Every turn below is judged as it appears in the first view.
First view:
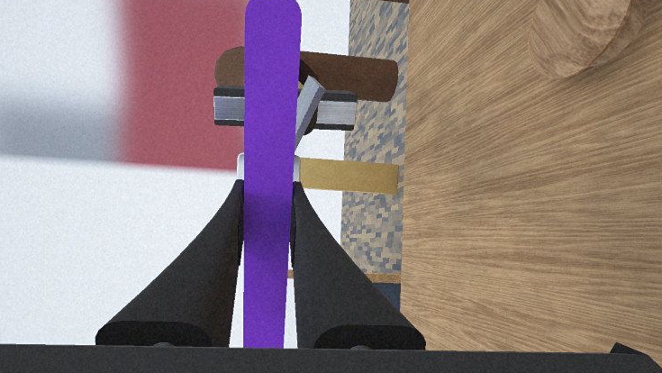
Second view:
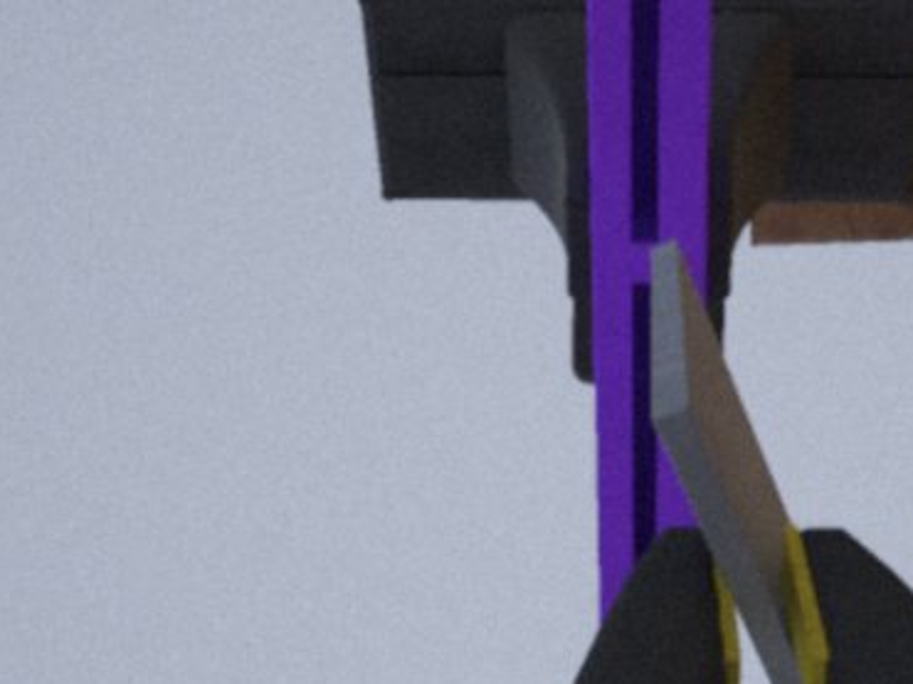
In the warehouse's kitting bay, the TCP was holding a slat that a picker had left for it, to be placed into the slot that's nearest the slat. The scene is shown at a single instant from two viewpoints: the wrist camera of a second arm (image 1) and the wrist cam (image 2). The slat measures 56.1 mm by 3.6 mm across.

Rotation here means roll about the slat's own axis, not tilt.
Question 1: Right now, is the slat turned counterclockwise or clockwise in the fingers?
Clockwise
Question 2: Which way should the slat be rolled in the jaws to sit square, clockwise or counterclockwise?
Counterclockwise
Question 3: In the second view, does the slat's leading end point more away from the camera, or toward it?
Away
